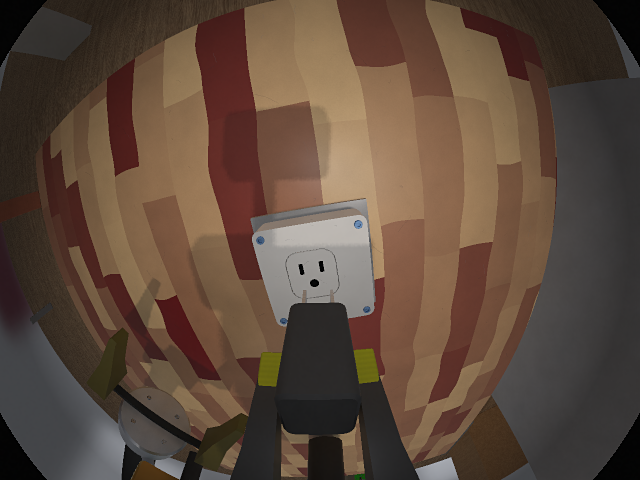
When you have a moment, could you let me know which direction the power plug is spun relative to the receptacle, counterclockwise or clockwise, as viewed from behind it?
Clockwise
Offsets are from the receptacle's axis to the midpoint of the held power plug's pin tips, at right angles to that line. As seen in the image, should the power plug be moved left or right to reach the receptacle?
Left
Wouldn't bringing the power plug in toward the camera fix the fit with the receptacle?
No
